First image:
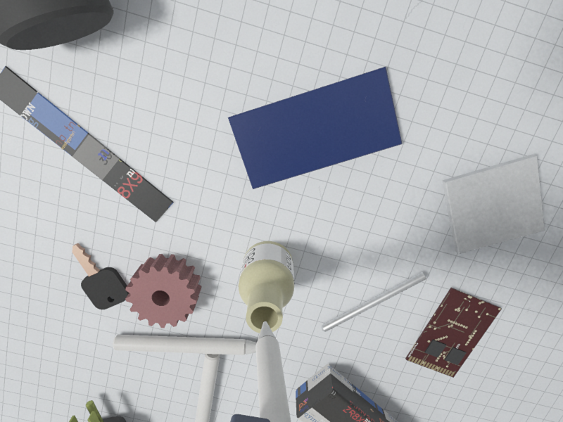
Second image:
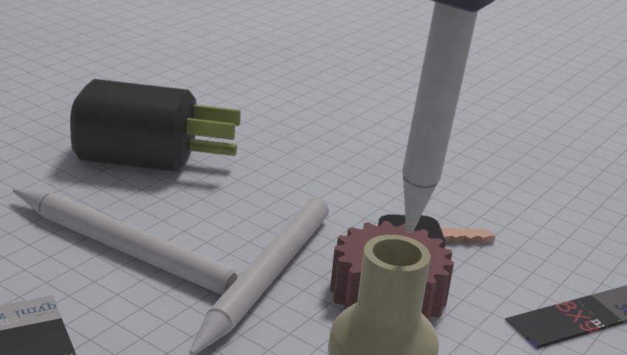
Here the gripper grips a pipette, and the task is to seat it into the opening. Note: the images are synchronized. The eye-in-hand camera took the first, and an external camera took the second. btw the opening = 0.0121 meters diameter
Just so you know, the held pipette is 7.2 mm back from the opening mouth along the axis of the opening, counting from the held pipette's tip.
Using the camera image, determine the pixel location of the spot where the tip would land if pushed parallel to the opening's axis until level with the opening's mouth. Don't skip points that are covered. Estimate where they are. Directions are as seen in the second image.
x=405, y=256
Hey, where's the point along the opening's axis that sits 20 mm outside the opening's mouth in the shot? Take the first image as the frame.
x=262, y=347
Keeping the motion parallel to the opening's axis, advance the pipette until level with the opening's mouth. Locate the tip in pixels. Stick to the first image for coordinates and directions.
x=265, y=313
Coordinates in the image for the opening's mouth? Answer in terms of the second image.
x=397, y=252
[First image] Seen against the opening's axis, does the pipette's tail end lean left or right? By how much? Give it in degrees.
right, 5.1 degrees
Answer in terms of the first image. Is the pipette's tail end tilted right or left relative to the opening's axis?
right
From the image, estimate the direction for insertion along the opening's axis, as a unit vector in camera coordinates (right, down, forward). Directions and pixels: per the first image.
[0.00, -0.32, 0.95]
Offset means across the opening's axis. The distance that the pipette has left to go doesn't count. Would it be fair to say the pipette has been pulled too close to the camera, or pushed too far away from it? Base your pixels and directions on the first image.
pulled
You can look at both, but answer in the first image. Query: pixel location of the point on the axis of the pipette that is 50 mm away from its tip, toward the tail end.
x=274, y=410
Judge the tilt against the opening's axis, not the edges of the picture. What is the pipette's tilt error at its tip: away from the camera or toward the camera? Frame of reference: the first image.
The tip is off by 3.9° away from the camera.
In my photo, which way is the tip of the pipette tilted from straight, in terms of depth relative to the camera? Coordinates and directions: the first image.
Away from the camera
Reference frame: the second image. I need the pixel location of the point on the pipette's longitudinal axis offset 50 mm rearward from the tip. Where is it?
x=448, y=45
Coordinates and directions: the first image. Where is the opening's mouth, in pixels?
x=264, y=318
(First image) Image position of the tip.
x=265, y=323
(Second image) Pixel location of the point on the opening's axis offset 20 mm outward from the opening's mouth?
x=407, y=181
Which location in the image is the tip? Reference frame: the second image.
x=409, y=231
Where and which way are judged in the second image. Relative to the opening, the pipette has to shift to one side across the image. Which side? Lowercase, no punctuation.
left
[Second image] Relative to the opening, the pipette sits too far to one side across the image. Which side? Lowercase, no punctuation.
right
